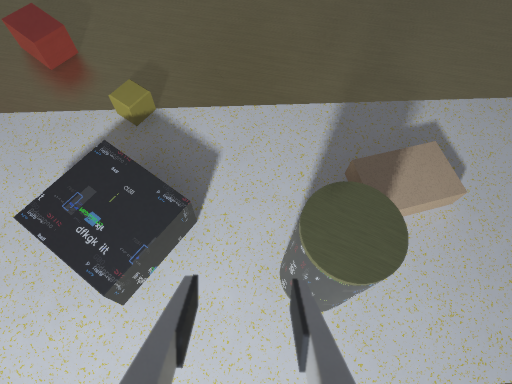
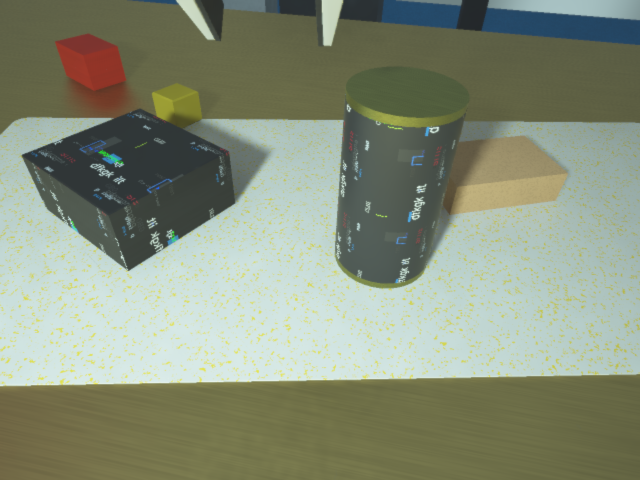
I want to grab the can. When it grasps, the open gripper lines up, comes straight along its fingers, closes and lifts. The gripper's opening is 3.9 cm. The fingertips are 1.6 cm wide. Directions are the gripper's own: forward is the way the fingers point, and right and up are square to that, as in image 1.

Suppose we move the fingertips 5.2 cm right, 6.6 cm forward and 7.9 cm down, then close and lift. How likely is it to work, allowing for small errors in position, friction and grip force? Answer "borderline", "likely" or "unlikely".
unlikely
